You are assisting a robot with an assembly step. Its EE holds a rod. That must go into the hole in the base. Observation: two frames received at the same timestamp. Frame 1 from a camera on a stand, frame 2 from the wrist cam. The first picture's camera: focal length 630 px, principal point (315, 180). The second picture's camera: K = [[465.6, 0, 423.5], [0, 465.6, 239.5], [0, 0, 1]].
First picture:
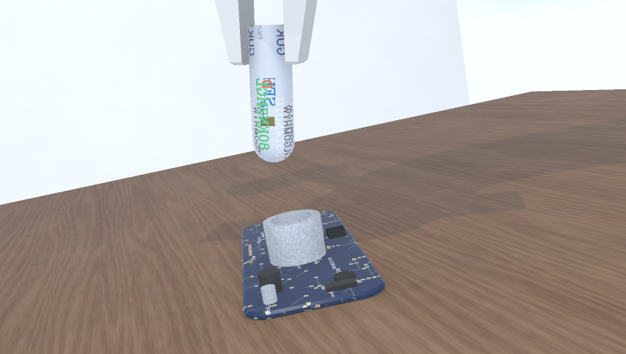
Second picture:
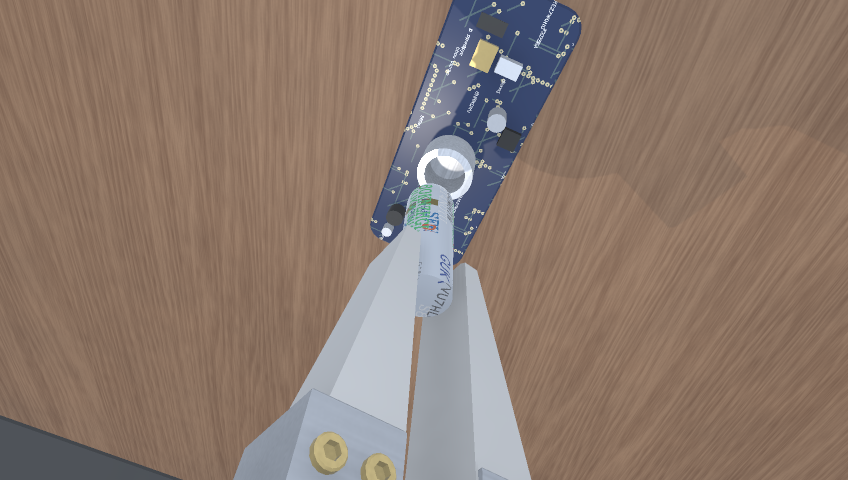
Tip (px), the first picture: (274, 161)
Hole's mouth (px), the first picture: (290, 217)
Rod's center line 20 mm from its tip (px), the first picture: (272, 104)
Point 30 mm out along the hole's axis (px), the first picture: (275, 135)
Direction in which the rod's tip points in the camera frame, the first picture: [0.02, 0.97, 0.23]
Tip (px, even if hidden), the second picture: (431, 194)
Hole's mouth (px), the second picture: (444, 175)
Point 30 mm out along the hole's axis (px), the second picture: (431, 213)
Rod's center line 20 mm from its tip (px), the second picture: (428, 231)
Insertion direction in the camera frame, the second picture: [0.17, -0.51, 0.84]
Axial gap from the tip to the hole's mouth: 20.8 mm
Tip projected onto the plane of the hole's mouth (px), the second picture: (440, 170)
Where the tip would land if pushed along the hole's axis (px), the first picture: (285, 218)

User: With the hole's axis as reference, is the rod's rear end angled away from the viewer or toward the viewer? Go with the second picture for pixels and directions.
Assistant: Away

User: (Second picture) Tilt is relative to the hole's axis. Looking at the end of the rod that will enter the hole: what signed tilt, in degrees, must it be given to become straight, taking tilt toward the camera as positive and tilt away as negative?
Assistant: -4.4°

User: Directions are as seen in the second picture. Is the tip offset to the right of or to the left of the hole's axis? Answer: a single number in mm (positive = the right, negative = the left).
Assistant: -2.0

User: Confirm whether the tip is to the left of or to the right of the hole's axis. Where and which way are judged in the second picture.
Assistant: Left

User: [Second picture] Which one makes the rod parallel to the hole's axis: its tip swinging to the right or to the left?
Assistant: Right

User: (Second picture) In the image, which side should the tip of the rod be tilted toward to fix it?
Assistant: Right

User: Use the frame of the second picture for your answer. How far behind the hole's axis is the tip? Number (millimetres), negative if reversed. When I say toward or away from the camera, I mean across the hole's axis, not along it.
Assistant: -1.4
